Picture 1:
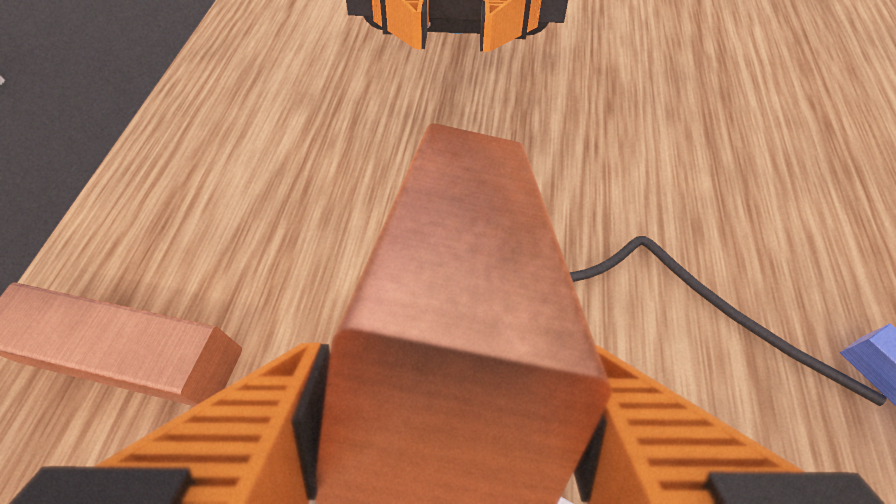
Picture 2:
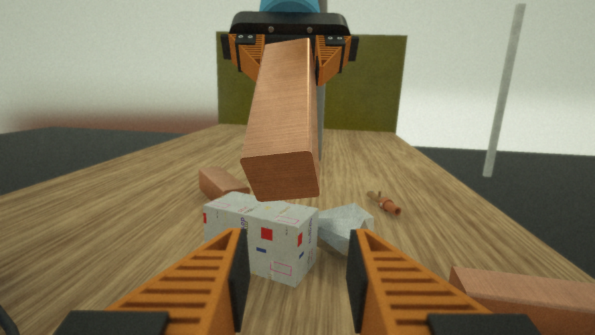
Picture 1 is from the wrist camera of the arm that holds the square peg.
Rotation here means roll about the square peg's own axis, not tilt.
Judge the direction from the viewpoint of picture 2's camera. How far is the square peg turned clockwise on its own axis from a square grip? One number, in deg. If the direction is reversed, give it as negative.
-12

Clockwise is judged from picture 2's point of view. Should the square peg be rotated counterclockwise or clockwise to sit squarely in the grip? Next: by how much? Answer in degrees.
clockwise, 12°

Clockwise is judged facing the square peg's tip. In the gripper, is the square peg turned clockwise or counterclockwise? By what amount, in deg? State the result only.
counterclockwise, 12°

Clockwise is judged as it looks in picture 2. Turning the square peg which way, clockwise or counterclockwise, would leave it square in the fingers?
clockwise
